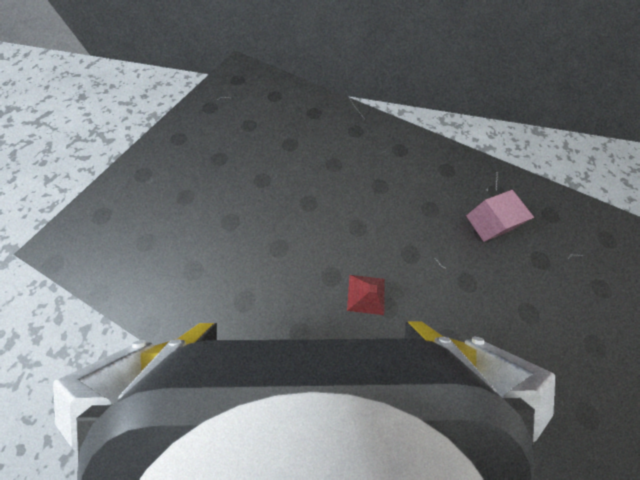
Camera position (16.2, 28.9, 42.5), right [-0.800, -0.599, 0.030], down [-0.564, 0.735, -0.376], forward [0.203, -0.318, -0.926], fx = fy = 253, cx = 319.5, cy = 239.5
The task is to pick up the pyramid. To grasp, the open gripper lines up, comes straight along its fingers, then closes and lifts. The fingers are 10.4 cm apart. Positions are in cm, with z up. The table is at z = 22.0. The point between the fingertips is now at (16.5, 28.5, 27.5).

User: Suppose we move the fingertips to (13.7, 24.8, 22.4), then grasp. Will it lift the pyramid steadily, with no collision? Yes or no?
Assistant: No

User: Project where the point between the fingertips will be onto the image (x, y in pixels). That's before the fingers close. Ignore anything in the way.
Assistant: (370, 317)

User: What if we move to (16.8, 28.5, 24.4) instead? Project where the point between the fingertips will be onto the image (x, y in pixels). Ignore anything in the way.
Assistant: (308, 332)

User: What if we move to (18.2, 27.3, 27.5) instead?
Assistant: (301, 297)

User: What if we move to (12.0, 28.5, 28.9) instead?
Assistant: (388, 393)

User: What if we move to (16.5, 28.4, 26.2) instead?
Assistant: (312, 333)

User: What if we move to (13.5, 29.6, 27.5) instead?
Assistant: (344, 387)

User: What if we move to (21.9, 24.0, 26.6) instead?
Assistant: (289, 228)

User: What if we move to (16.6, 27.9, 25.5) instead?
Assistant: (316, 325)
